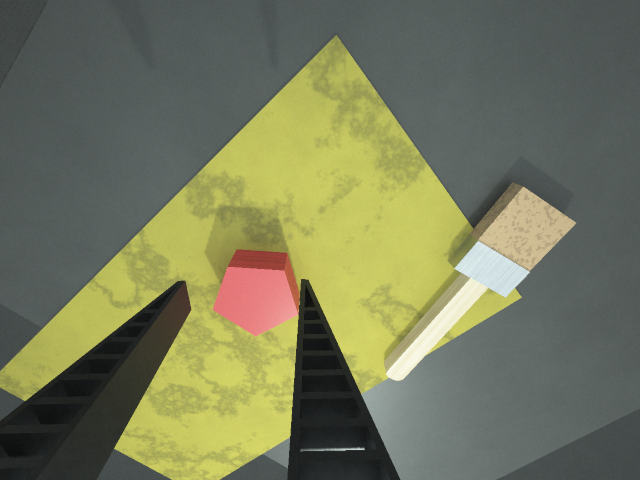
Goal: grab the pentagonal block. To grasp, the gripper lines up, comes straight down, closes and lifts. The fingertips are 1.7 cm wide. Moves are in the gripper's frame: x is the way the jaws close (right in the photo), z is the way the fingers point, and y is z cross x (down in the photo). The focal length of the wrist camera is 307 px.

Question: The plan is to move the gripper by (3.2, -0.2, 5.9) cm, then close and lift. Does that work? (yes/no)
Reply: no
